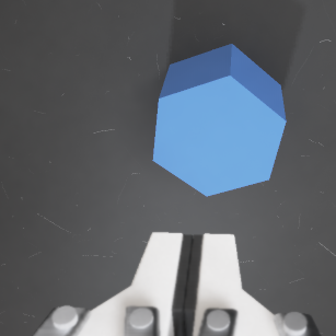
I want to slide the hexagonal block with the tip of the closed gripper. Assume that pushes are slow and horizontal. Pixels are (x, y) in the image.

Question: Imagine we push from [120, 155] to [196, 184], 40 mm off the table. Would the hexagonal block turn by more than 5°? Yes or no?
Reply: Yes
